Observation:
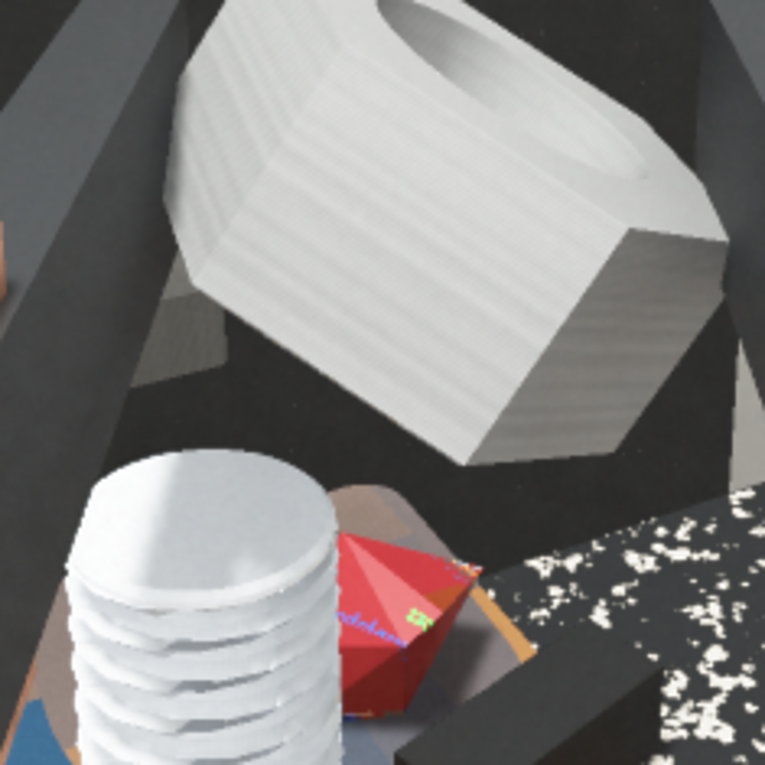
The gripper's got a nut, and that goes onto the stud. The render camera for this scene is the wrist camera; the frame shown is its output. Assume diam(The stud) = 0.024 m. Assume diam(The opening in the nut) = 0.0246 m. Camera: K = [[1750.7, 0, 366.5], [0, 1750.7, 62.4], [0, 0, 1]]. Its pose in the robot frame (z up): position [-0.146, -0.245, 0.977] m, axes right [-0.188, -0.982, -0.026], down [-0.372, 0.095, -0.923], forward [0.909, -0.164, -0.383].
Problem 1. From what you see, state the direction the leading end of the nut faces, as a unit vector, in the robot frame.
[0.00, 0.55, -0.83]
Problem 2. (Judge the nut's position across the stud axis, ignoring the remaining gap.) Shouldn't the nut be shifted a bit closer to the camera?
No
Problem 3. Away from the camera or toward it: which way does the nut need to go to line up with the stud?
away
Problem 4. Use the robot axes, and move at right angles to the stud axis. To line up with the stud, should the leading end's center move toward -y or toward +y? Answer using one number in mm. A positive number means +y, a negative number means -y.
13.7
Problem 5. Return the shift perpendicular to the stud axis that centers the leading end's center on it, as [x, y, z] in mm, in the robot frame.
[7.1, 13.7, -0.1]
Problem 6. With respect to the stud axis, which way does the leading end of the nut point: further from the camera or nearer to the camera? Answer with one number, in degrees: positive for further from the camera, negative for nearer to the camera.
-0.7
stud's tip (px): [201, 515]
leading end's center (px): [373, 297]
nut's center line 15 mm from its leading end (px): [475, 142]
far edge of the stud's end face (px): [204, 449]
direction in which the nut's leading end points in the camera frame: [-0.52, 0.82, 0.22]
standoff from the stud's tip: 22.4 mm
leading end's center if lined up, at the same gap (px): [190, 275]
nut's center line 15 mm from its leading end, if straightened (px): [371, 118]
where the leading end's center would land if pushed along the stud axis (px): [375, 543]
